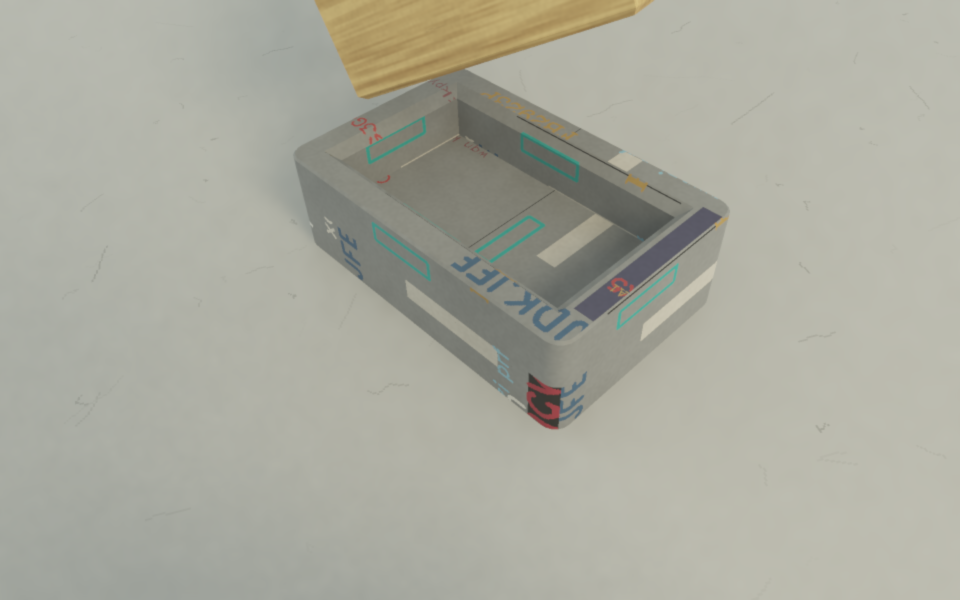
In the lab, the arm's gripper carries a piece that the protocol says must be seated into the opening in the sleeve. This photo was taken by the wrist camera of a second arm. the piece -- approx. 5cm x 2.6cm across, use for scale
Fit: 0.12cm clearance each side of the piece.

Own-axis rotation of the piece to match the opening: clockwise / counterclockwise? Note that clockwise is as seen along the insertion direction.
clockwise
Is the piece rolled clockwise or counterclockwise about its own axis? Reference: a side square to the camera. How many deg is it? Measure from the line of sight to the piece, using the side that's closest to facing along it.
33° clockwise
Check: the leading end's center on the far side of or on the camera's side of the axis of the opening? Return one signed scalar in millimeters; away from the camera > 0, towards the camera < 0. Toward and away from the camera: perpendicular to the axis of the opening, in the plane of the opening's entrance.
5.4
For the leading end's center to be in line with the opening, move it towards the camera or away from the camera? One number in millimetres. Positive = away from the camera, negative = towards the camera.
-5.4
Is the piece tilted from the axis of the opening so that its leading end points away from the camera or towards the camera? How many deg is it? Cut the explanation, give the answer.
21° towards
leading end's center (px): (522, 37)
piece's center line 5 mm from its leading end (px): (511, 5)
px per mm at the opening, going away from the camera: 3.6
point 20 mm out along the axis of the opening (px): (497, 71)
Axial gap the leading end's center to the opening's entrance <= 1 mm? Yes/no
no
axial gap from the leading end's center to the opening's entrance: 22.5 mm
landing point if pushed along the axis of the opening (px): (521, 158)
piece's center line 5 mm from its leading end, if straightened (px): (523, 6)
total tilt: 29°
